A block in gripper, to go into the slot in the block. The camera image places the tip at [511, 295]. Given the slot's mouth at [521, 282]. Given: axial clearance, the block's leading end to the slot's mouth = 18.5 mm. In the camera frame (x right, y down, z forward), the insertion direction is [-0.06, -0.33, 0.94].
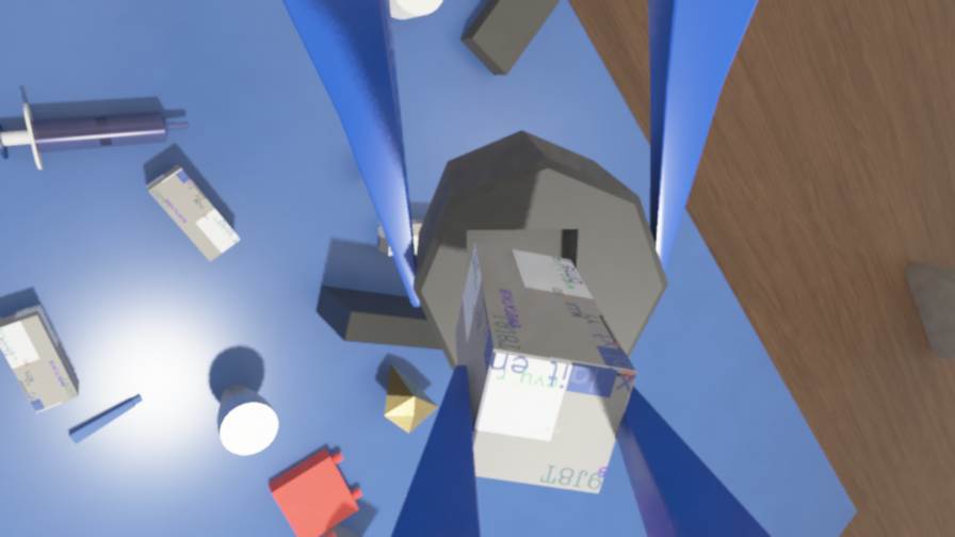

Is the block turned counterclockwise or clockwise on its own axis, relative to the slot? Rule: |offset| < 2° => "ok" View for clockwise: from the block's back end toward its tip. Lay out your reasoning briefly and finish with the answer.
Across its tip, its midline runs from [466, 287] to [556, 303]
Matched to the slot, that would run from [465, 296] to [557, 294]
So it's rolled about 12° clockwise
=> Clockwise
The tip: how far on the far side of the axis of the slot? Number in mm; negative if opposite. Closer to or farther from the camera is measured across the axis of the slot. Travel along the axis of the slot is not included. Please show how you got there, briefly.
Tip at [511, 295], slot at [521, 282]
Gap along the axis ≈ 18.5 mm
Pushed straight in, it lands at [504, 270]
Its miss has a component of 16.7 px closer to the camera
Scale that way ≈ 3.48 px/mm
Offset = 16.7 / 3.48 = 4.8 mm
=> -4.8
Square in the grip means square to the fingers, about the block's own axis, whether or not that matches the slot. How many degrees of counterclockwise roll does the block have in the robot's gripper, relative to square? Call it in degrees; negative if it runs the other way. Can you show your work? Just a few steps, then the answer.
Across its tip, its midline runs from [466, 287] to [556, 303]
Square in the fingers, that would run from [465, 296] to [557, 294]
So it's rolled about 12° clockwise
=> -12
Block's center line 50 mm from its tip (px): [542, 403]
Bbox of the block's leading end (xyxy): [457, 243, 567, 344]
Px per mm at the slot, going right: 3.7
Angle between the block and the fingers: 8°
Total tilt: 0°
